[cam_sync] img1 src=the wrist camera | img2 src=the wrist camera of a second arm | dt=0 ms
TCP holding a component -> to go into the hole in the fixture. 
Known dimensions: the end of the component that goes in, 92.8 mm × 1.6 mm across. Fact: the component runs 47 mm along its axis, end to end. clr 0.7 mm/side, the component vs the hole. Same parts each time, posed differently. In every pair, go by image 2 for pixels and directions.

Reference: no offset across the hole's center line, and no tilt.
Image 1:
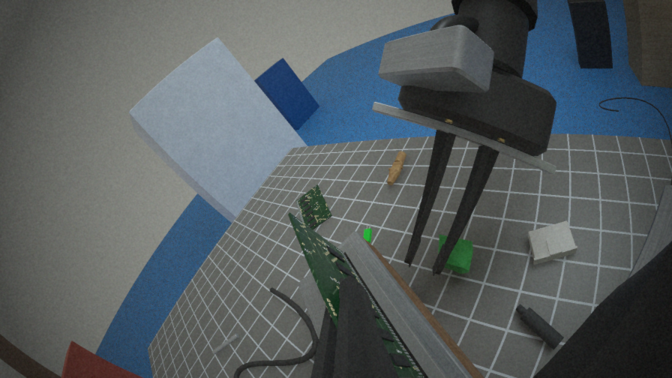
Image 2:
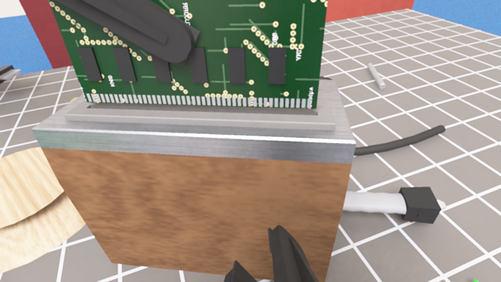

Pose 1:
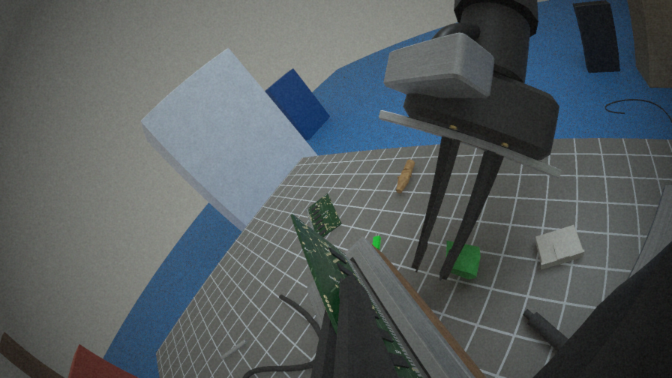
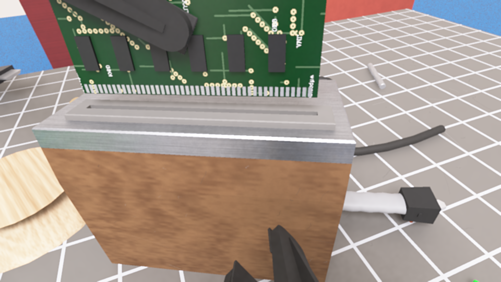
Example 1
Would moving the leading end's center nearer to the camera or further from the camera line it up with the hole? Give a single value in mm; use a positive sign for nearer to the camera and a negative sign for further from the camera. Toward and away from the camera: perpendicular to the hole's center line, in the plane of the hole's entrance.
0.6

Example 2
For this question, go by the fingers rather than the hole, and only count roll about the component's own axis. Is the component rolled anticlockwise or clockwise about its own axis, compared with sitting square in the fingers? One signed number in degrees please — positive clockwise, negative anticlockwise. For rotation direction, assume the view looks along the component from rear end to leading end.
0

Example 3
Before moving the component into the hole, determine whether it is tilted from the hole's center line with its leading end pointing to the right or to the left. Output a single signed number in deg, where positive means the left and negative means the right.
0

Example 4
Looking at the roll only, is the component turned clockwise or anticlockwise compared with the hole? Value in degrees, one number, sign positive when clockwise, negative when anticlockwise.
0

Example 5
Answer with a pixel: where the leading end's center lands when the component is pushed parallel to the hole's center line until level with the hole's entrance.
(197, 109)

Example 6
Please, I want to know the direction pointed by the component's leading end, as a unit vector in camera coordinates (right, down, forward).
[0.04, 0.84, 0.54]

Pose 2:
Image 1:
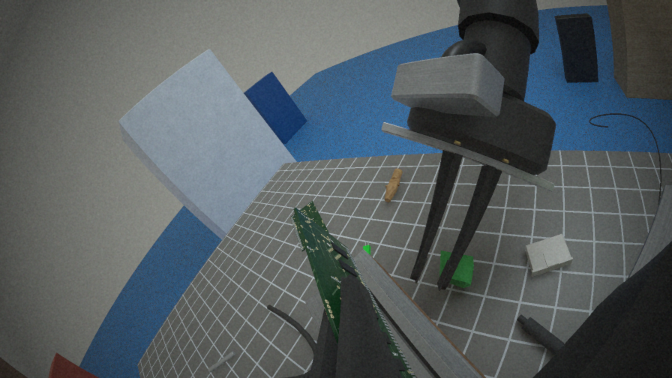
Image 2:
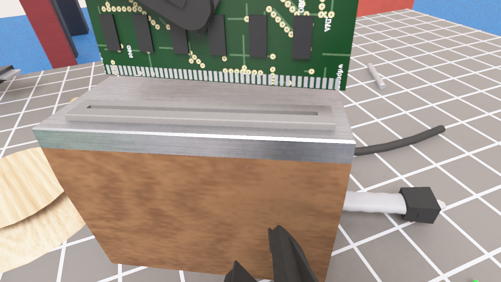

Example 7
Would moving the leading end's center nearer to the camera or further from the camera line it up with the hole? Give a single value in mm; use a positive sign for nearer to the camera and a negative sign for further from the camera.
-3.8

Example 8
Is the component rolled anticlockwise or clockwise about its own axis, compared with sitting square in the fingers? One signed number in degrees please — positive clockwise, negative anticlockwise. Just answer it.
5

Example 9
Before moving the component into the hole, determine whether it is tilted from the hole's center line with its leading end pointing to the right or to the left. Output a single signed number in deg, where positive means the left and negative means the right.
1

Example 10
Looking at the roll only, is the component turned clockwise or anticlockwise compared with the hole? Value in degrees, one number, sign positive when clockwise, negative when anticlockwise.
8

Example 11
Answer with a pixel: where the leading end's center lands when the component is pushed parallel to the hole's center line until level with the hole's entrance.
(216, 112)

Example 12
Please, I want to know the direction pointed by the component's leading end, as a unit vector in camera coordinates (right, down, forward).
[0.03, 0.87, 0.50]

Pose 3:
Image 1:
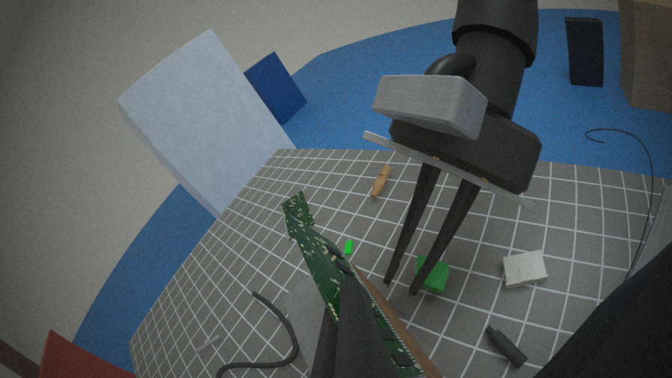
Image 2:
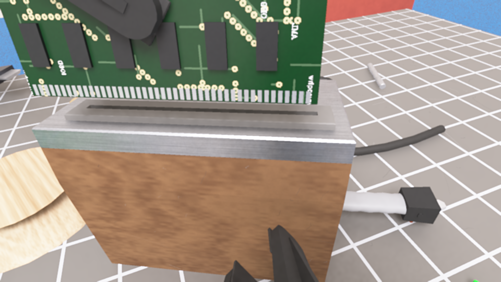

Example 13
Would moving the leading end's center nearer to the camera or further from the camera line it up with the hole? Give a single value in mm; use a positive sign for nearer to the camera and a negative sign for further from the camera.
-17.8

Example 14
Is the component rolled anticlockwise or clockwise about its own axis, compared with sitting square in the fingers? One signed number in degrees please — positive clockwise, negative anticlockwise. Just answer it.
0

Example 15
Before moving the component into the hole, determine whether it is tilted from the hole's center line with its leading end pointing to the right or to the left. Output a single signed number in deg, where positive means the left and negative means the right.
2

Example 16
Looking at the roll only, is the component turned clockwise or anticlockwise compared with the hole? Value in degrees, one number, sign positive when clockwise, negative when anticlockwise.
0

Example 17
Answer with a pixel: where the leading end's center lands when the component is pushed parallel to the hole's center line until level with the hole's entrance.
(174, 136)

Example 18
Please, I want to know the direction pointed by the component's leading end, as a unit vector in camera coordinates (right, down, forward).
[0.02, 0.89, 0.46]

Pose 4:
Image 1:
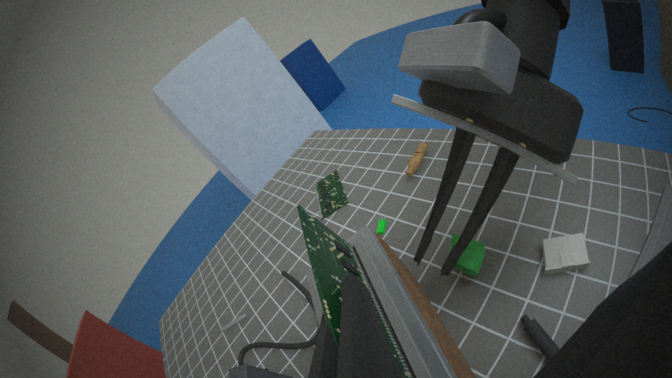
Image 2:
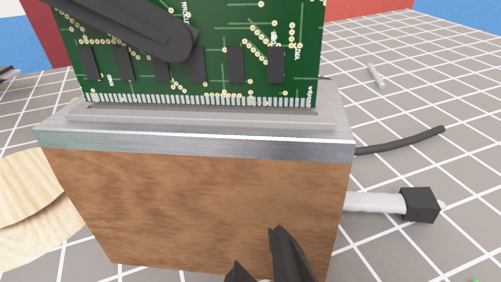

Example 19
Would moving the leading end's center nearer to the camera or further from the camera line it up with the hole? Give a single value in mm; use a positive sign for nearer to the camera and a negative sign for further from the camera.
0.3

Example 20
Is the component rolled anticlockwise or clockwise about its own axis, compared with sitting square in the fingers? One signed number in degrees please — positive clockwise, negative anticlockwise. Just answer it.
7

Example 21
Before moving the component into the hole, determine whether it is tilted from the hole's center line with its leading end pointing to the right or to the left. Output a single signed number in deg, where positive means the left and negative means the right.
0

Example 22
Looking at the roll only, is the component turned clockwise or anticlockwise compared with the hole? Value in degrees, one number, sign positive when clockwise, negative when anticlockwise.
0

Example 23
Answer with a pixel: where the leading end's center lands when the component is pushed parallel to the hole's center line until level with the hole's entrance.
(195, 109)

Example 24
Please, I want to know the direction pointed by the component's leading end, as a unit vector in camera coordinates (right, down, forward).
[0.03, 0.84, 0.54]
